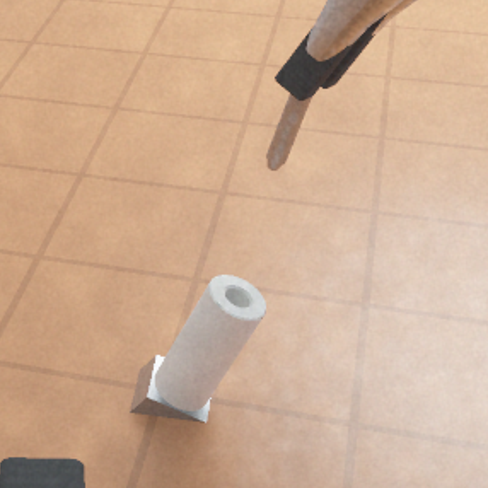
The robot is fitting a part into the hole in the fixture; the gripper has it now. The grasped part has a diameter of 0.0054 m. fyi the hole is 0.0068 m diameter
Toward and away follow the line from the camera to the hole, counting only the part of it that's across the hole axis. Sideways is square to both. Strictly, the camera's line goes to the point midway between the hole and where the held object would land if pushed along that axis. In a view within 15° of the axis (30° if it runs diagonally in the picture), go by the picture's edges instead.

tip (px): (272, 167)
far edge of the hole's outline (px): (242, 289)
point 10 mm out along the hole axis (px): (256, 268)
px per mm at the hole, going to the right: 4.1
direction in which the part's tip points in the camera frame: [-0.18, 0.73, 0.66]
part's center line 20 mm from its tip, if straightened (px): (308, 106)
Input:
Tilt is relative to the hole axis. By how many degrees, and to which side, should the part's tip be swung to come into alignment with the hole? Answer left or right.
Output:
7 degrees, left
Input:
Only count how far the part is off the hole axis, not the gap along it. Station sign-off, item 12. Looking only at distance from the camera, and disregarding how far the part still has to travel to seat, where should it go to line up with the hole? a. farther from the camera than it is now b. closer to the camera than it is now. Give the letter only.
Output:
b
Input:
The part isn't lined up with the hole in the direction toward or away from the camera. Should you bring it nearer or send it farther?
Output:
Nearer
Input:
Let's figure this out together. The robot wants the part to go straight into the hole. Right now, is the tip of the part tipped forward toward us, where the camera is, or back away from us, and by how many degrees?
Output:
Back away from us, 7 degrees.
